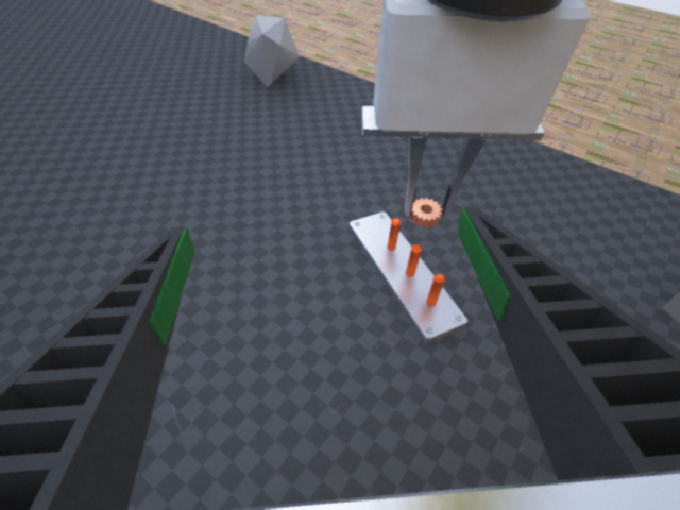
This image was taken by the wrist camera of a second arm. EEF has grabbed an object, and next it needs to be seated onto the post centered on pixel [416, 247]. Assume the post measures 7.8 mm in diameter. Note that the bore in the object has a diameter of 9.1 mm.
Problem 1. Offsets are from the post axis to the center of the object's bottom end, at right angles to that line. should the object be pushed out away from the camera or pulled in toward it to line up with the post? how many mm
pulled in toward the camera, 13 mm
